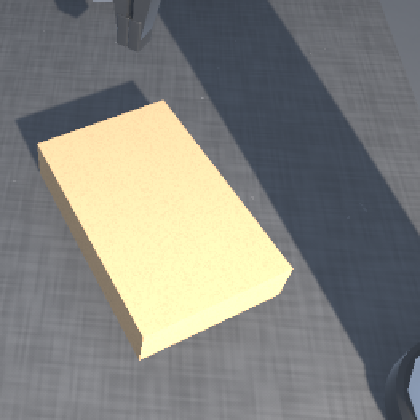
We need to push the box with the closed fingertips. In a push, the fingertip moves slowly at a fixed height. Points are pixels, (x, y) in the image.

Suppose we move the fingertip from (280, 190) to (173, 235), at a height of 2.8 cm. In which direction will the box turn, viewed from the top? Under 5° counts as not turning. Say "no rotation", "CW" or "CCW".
CW
